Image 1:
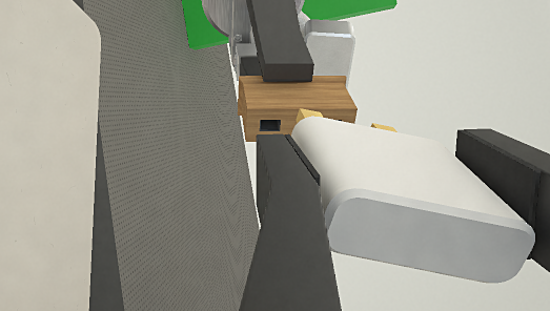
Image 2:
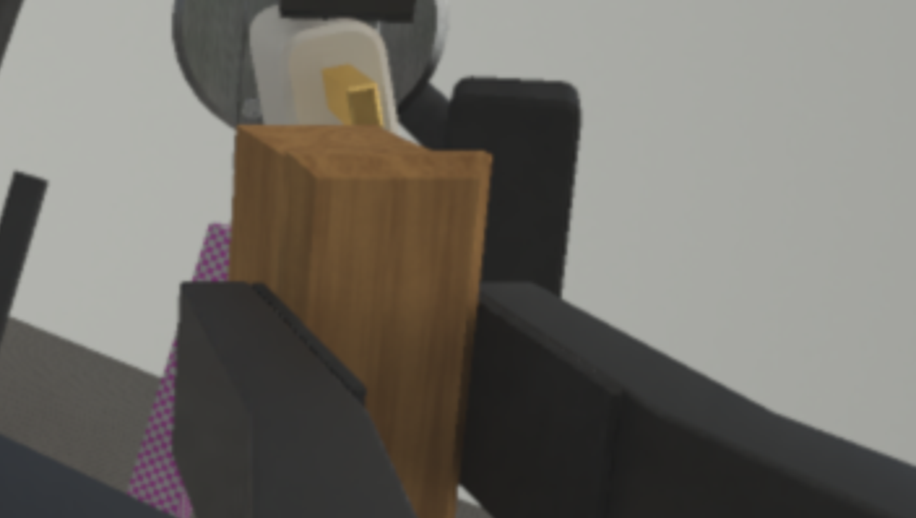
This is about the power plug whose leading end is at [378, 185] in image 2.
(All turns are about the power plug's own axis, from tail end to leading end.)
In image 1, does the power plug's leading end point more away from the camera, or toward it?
away
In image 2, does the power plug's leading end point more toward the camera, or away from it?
toward
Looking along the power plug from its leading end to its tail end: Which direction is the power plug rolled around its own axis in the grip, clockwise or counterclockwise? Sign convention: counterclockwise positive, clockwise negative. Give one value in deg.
+13
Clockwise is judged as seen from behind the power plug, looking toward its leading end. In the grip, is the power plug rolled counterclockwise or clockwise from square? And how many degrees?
13° clockwise
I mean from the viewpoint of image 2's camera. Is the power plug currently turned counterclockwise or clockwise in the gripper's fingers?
counterclockwise
